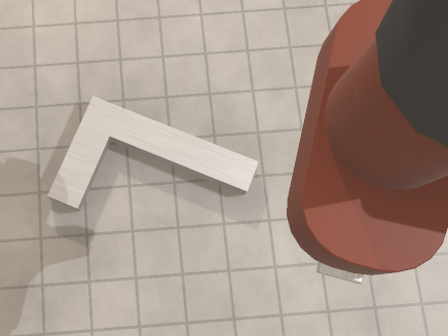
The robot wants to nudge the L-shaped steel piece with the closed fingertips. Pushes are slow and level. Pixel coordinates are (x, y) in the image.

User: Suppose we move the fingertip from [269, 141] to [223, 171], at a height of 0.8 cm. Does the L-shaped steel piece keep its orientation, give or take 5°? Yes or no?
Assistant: No
